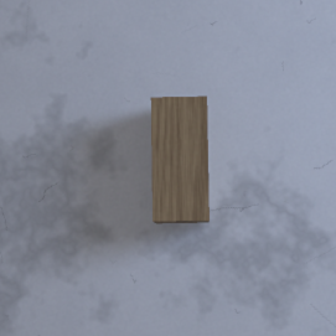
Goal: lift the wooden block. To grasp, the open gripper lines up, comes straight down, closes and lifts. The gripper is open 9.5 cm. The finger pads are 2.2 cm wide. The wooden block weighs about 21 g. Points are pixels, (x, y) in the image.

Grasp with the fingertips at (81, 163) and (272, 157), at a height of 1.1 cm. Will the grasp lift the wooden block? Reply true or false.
true
